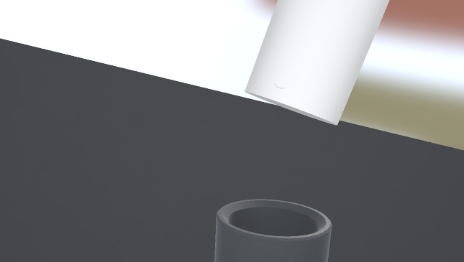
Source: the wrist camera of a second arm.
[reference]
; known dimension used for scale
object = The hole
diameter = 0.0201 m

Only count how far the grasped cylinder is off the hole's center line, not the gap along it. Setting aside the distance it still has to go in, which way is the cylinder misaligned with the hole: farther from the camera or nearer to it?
Nearer
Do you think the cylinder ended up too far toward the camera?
Yes
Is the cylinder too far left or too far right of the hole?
right
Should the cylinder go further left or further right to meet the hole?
left
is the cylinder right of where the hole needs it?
yes
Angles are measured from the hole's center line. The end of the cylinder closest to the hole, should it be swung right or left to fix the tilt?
It should be swung right.
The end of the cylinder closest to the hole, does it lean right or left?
It leans left.
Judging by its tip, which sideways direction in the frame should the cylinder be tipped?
Right
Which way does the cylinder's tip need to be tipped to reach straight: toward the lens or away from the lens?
Away from the lens, by 4°.
